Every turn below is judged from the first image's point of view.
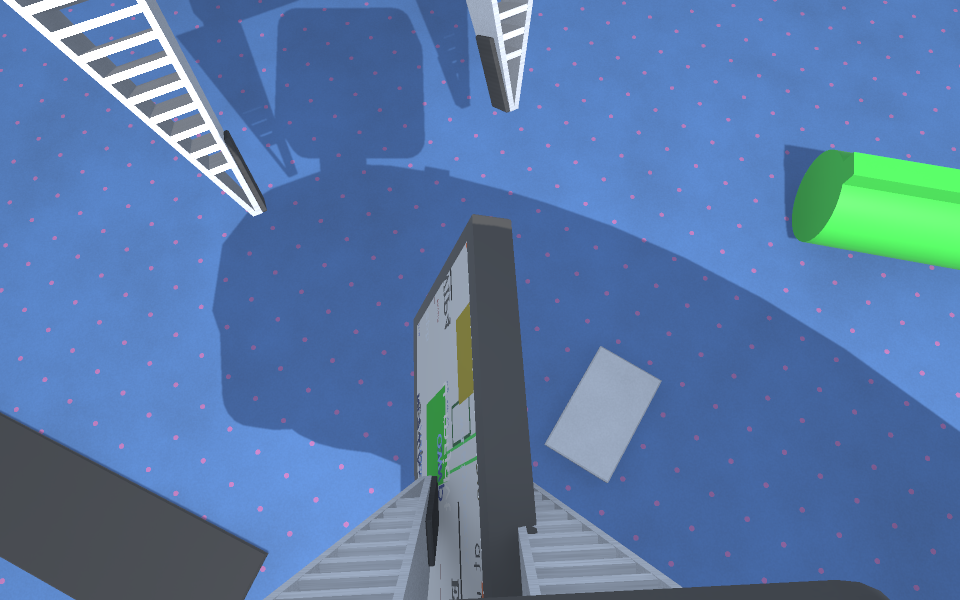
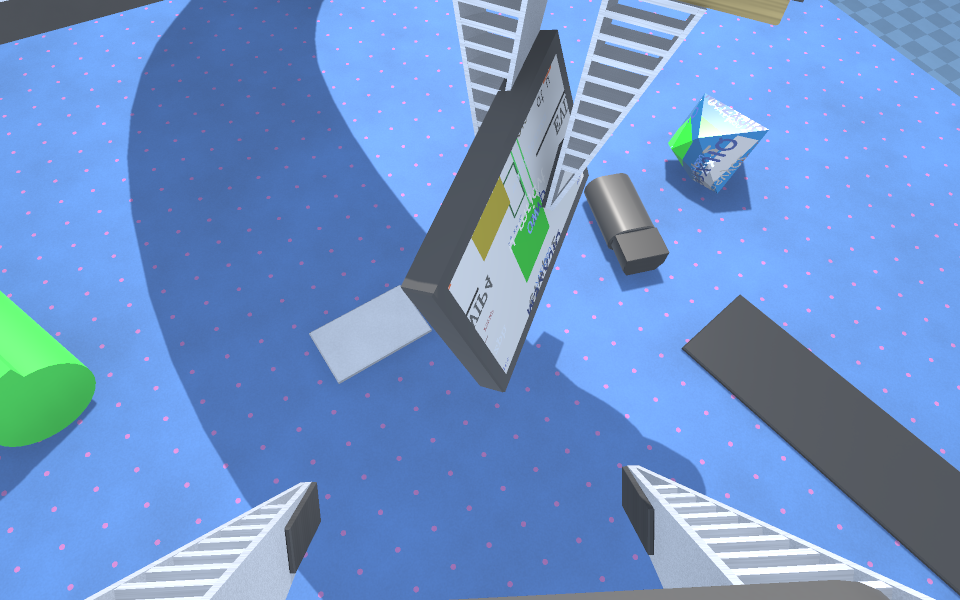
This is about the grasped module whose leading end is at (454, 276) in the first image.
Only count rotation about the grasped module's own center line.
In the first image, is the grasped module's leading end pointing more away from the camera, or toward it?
away

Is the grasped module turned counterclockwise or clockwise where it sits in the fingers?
clockwise
